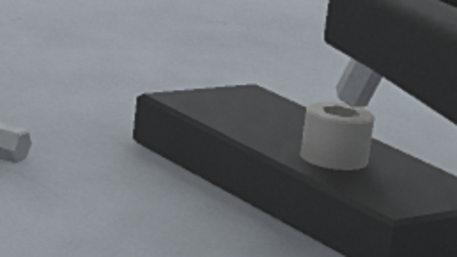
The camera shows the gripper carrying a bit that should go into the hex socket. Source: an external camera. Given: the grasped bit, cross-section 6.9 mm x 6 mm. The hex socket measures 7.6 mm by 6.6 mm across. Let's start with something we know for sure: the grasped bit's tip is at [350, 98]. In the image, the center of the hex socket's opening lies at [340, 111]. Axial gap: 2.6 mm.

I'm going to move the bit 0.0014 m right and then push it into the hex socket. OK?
No. That move goes the wrong way. Swing the bit's top 17.4° left and 13.8° away from the camera, pivoting on its leading end. Move the bit 0.0014 m left. Then guide it straight in.
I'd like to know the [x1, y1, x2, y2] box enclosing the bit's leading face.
[337, 89, 363, 107]
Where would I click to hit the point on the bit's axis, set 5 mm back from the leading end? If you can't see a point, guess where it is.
[361, 77]
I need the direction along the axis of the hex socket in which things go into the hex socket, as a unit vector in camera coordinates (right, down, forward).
[-0.13, 0.95, 0.27]
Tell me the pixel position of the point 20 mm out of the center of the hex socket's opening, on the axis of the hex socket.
[355, 7]
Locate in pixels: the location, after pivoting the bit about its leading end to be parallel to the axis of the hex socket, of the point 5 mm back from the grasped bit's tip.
[354, 72]
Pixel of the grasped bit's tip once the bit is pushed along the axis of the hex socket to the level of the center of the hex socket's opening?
[348, 111]
